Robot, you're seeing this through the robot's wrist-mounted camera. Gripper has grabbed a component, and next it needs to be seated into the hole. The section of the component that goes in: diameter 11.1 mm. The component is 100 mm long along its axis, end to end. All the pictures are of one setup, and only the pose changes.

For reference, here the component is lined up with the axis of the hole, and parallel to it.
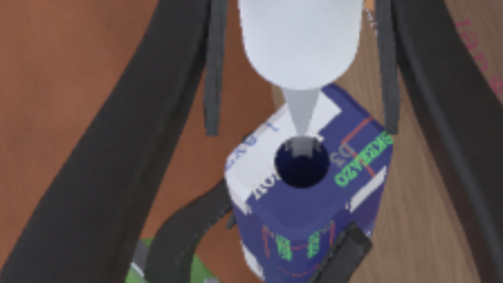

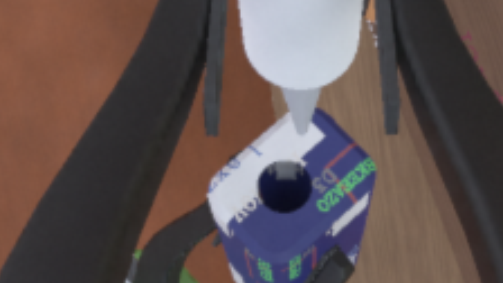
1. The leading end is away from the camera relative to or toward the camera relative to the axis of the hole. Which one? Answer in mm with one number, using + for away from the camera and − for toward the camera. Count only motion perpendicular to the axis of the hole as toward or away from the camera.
5
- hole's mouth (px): [284, 186]
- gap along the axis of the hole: 25 mm

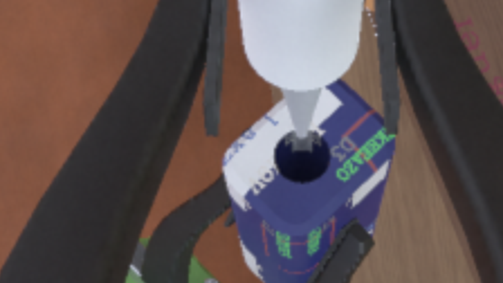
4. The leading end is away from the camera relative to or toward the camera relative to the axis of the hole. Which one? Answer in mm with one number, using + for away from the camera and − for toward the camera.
0
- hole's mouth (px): [302, 156]
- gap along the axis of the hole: 15 mm

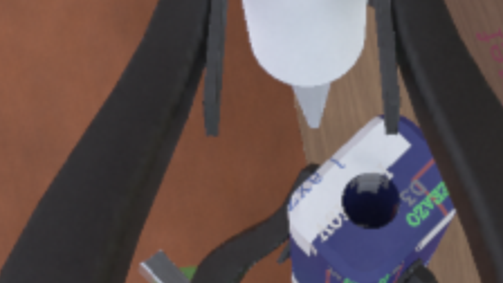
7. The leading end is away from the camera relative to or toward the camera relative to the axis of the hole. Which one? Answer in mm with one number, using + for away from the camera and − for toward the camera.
12
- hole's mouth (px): [371, 200]
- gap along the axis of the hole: 11 mm
